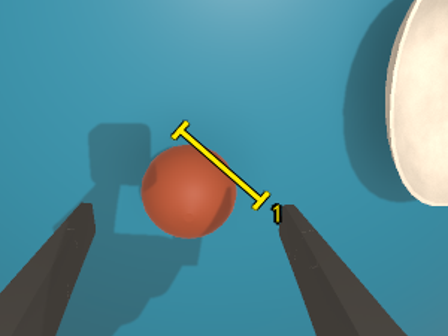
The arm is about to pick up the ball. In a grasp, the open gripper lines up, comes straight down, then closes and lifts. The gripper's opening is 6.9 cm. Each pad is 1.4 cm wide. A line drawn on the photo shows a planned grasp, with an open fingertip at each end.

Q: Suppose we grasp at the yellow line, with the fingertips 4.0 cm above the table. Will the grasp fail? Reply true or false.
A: true
